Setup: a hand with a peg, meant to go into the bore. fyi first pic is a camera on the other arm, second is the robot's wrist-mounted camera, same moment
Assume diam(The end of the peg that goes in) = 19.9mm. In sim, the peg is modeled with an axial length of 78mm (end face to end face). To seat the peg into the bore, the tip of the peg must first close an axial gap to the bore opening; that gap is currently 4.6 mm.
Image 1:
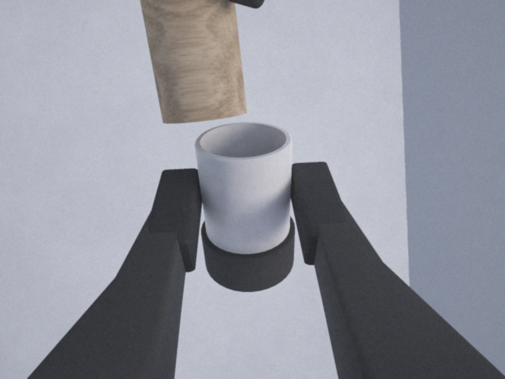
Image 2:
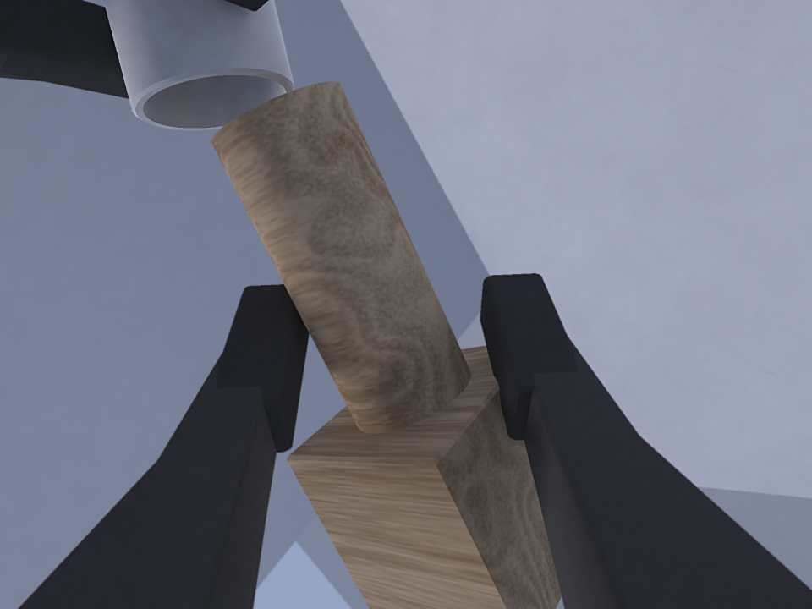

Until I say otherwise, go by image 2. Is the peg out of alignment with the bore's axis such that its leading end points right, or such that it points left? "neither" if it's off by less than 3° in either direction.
left
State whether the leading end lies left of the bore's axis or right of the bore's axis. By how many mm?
8 mm right
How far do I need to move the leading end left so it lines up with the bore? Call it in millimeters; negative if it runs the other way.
8
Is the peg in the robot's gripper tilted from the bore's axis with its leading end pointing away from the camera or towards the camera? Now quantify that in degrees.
5° towards
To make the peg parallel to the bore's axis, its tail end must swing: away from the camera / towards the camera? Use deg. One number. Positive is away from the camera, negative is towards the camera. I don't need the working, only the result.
-5
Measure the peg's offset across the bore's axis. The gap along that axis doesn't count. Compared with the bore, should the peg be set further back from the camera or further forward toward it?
Further back
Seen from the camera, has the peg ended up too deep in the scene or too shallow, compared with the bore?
Too shallow
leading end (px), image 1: (205, 117)
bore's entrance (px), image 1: (243, 138)
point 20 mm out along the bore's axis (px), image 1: (238, 47)
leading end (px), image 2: (277, 115)
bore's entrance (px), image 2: (217, 104)
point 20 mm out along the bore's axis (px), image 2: (250, 237)
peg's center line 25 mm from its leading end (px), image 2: (354, 274)
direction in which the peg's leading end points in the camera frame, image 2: [-0.42, -0.89, -0.20]
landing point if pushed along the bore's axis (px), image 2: (269, 83)
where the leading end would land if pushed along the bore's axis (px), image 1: (207, 135)
